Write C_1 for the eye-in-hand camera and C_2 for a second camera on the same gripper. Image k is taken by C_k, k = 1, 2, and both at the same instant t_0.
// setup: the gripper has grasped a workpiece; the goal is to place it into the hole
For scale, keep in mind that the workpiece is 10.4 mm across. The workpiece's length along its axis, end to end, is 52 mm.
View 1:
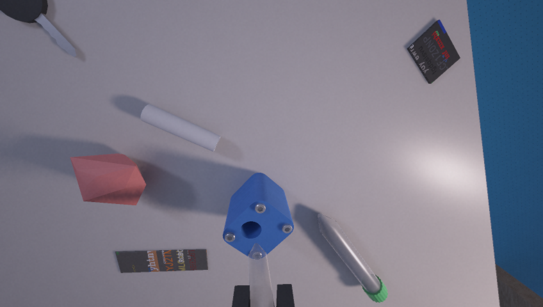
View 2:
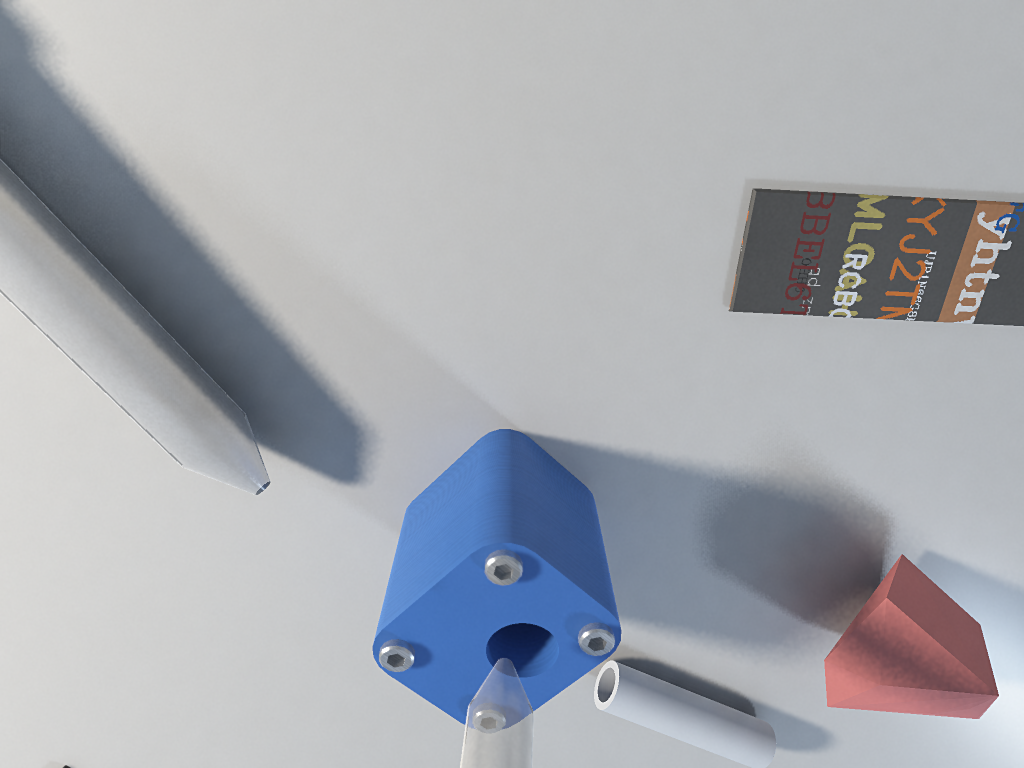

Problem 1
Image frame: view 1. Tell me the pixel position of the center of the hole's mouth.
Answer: [250, 230]
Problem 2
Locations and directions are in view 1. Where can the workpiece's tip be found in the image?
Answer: [256, 244]
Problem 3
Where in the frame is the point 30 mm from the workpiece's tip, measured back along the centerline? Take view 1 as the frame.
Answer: [260, 291]
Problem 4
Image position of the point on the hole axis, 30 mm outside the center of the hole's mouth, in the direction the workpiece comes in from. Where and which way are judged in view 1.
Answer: [249, 273]
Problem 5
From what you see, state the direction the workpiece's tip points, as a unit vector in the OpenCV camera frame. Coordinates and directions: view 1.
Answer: [-0.14, -0.25, 0.96]
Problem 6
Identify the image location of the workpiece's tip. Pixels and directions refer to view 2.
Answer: [504, 663]
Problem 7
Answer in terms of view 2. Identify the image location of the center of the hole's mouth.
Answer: [522, 650]
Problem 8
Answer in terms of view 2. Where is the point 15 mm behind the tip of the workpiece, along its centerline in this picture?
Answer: [497, 747]
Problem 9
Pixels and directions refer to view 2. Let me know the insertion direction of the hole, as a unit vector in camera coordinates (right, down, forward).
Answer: [0.00, -0.41, 0.91]
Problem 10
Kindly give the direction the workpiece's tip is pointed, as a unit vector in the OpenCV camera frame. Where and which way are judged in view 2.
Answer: [0.07, -0.48, 0.88]
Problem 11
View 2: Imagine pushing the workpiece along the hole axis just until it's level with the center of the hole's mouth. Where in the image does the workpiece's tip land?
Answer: [505, 630]
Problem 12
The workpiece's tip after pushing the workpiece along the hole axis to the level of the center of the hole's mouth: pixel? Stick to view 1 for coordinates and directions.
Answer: [256, 235]
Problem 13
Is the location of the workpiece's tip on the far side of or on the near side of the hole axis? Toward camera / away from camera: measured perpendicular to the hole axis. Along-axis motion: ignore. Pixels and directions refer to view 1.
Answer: Far side
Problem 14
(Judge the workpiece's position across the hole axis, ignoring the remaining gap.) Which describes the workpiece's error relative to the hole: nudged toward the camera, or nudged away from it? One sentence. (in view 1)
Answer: It's nudged away from the camera.
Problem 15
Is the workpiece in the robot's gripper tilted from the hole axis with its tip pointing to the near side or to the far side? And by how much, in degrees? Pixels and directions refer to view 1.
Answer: Far side, 4°
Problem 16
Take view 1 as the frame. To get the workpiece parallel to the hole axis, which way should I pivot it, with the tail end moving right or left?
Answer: Left
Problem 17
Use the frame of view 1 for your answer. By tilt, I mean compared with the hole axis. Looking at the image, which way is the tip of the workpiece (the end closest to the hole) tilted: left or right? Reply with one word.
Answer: left
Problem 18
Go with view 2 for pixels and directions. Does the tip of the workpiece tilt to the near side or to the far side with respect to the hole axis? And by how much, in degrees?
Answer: Near side, 4°
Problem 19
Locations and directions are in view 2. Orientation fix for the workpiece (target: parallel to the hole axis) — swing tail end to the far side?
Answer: No
